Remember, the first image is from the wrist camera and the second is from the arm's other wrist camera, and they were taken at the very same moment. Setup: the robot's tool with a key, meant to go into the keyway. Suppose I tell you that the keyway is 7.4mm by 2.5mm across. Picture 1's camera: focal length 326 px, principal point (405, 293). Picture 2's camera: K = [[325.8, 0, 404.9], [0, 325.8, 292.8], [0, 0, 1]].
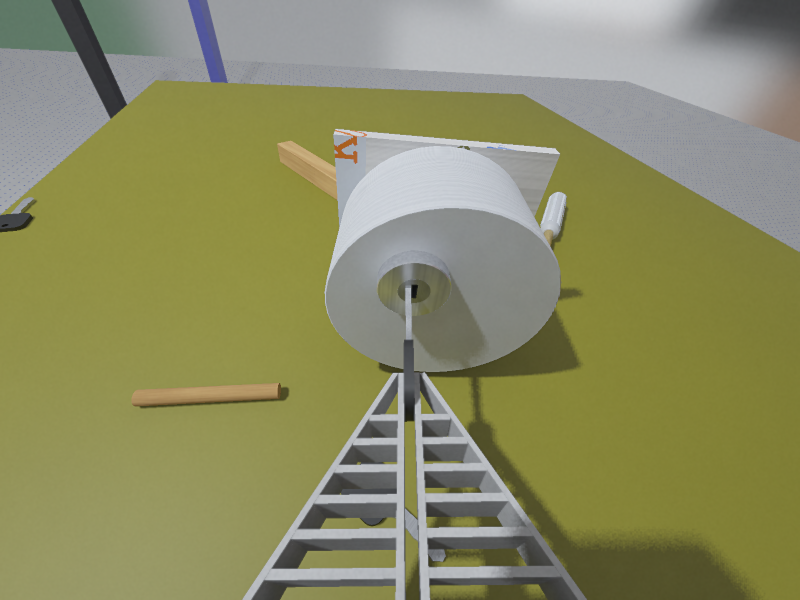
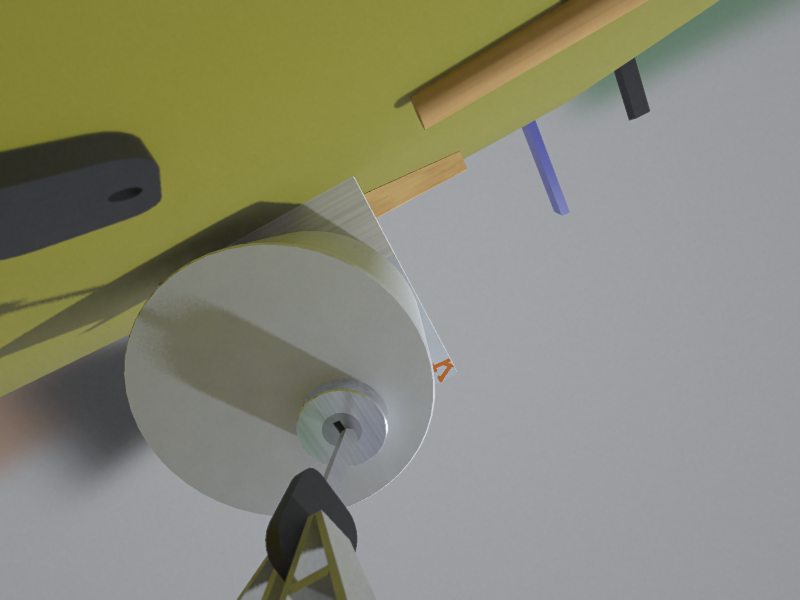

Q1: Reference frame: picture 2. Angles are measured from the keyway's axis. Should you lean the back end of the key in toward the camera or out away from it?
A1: away
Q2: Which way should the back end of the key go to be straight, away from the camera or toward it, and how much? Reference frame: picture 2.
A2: Away from the camera, 6 degrees.
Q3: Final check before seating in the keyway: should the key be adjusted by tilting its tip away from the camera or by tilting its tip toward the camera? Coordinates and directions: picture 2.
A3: It should be adjusted by tilting its tip 6° toward the camera.
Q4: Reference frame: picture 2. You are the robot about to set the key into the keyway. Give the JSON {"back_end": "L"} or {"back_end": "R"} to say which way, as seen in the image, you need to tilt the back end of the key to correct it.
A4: {"back_end": "R"}
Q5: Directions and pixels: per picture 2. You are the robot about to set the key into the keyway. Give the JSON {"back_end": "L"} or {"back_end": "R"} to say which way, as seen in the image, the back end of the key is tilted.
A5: {"back_end": "L"}
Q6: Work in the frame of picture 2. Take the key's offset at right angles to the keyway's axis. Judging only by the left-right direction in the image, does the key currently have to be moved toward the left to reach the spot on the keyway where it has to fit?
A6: Yes
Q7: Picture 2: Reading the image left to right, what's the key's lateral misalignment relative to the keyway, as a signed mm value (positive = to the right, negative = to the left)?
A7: +3.3 mm
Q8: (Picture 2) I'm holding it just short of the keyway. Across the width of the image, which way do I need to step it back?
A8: To the left.
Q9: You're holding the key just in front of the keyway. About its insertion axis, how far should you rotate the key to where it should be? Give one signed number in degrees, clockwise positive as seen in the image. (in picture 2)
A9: +6°
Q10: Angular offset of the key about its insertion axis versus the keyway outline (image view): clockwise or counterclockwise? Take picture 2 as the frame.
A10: counterclockwise
